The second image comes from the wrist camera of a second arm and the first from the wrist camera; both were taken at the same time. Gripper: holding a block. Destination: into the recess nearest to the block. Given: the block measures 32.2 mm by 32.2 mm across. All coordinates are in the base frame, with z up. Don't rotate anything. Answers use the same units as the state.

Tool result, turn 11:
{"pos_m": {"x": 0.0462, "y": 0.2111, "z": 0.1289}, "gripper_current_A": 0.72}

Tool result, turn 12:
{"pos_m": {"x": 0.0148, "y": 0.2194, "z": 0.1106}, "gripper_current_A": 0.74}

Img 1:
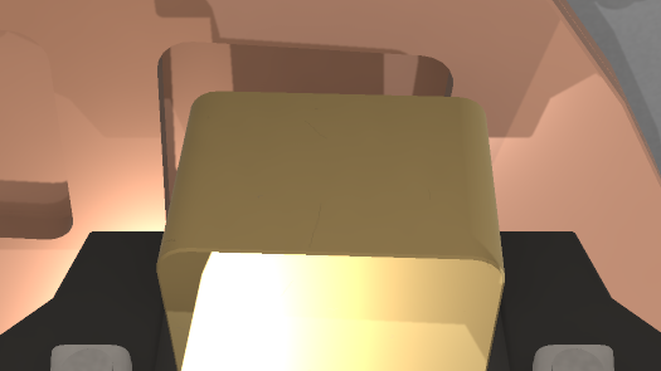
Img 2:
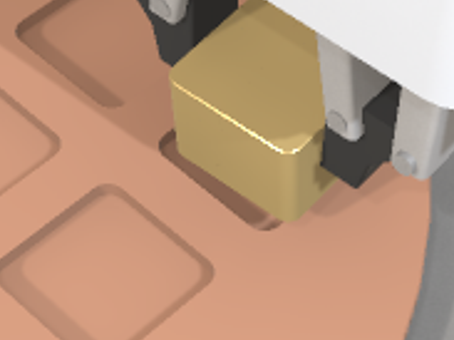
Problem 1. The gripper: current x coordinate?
0.0148 m
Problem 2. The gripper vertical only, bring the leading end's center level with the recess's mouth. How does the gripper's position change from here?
{"x": 0.0000, "y": 0.0000, "z": -0.0061}
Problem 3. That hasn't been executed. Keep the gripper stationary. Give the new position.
{"x": 0.0148, "y": 0.2194, "z": 0.1106}
